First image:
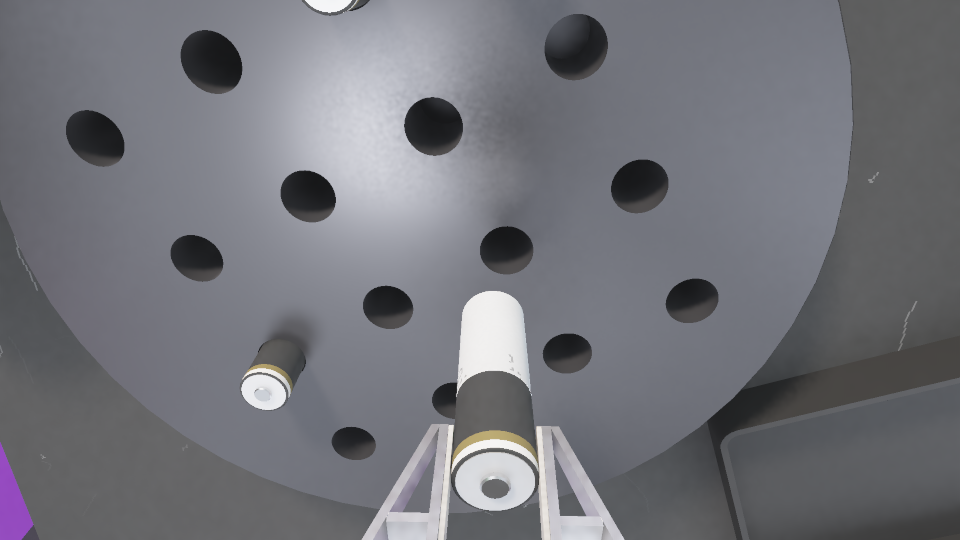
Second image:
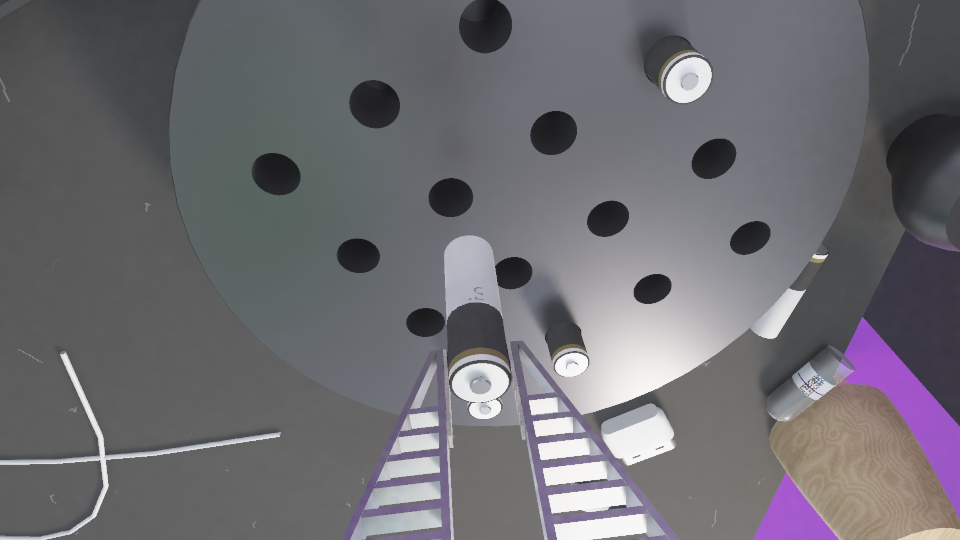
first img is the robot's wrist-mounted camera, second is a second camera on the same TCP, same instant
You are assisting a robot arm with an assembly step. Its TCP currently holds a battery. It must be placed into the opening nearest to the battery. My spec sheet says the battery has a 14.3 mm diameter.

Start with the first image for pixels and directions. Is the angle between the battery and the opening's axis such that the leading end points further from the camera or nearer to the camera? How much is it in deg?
0.0°
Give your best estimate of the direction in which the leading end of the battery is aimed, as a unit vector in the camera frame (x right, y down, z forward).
[0.01, -0.47, 0.88]
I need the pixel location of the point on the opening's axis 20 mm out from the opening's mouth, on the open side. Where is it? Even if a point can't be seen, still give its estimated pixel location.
[507, 285]
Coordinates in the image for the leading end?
[492, 316]
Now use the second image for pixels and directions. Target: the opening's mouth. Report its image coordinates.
[450, 198]
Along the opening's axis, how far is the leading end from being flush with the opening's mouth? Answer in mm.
34.3 mm
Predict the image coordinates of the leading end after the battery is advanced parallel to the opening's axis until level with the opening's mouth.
[461, 195]
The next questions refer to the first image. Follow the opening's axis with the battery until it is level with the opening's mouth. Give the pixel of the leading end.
[494, 252]
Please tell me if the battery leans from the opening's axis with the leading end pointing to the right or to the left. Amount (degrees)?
Left, 1.1°
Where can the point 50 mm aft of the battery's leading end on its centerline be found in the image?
[495, 482]
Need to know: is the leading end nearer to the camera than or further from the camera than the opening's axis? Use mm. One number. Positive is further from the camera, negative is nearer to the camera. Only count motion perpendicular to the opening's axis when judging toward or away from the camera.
0.4
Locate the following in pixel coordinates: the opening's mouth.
[506, 250]
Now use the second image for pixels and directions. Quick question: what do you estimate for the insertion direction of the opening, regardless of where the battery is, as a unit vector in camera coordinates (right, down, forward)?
[-0.09, -0.60, 0.79]
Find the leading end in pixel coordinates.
[468, 254]
